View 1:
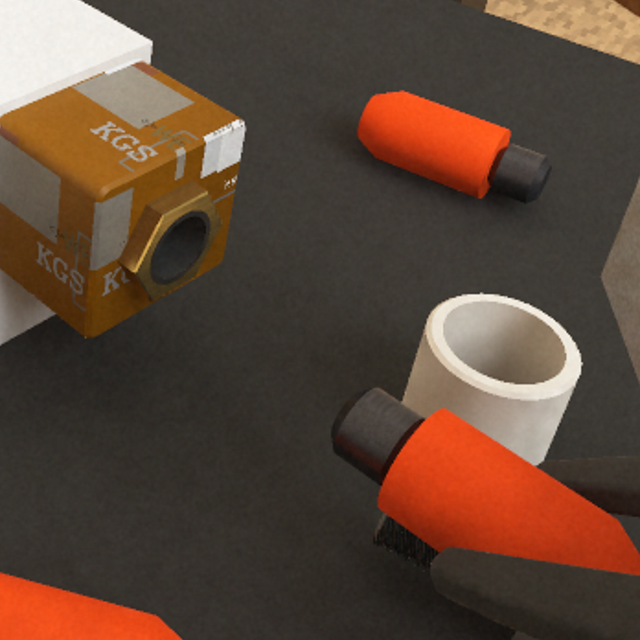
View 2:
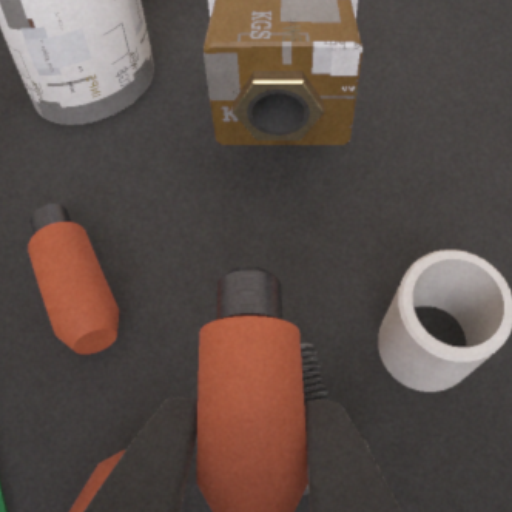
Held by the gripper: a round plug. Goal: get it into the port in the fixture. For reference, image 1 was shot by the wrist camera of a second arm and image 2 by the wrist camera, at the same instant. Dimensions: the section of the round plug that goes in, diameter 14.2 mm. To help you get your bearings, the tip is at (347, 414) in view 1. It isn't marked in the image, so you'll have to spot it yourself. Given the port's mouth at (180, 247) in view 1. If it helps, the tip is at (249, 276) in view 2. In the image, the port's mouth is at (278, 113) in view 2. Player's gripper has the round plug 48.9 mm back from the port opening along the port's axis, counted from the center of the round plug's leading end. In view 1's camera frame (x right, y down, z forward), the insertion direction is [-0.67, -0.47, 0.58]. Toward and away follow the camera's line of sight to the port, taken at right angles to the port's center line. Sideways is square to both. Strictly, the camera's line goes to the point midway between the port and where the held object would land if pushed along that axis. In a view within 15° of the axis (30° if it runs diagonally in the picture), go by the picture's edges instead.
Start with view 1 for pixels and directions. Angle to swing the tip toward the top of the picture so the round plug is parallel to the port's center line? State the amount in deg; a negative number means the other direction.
2

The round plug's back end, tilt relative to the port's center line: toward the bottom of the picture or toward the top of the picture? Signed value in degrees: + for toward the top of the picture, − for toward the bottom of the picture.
2
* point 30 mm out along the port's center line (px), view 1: (293, 326)
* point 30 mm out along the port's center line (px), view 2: (277, 198)
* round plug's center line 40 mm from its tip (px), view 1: (549, 552)

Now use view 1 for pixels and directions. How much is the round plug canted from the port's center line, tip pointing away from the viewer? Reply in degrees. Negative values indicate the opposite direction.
-2

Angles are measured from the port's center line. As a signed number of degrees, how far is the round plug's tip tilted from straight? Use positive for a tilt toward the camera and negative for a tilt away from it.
+2°
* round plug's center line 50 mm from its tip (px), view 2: (253, 506)
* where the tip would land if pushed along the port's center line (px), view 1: (157, 275)
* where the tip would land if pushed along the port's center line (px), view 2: (256, 124)

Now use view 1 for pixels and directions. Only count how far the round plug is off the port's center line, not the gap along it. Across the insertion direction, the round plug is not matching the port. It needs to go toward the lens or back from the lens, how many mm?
Back from the lens, 1 mm.

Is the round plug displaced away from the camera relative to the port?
No

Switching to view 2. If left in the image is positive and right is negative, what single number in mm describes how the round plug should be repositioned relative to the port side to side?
-6 mm

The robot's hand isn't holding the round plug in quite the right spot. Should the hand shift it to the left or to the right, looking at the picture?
It should shift it to the right.
